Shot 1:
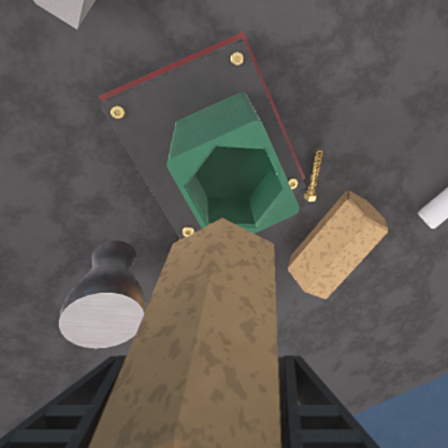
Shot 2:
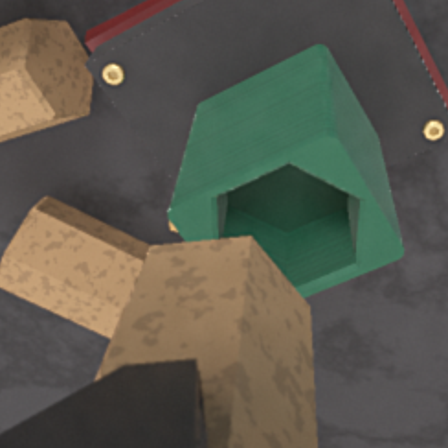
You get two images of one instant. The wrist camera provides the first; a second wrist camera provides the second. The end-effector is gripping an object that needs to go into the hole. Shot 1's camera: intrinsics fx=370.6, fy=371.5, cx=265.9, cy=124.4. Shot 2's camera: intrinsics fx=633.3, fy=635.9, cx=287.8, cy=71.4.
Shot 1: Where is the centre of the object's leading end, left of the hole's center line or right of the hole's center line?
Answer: left
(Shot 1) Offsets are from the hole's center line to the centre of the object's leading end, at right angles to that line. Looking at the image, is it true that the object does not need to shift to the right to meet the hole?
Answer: No
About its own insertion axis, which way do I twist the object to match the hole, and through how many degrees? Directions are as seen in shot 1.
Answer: Counterclockwise, through 22.7 degrees.
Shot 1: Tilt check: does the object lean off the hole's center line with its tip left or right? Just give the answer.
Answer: right
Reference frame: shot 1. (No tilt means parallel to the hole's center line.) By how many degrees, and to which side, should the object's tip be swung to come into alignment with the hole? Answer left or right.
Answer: 9.5 degrees, left
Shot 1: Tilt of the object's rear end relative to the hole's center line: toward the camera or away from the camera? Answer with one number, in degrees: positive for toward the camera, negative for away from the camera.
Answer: 2.3
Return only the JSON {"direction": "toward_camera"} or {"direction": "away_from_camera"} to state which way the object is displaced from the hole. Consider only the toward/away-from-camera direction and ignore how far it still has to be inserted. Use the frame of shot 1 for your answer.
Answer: {"direction": "away_from_camera"}
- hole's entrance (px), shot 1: (236, 188)
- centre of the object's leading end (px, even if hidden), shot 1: (224, 266)
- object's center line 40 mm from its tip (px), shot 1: (200, 410)
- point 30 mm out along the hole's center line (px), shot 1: (247, 240)
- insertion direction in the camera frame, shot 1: [-0.17, -0.30, 0.94]
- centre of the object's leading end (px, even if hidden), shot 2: (213, 311)
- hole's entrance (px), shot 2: (287, 234)
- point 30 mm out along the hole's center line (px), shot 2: (286, 359)
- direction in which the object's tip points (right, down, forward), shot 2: [0.00, -0.28, 0.96]
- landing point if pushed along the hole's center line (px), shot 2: (227, 215)
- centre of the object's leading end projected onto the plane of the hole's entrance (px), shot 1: (220, 219)
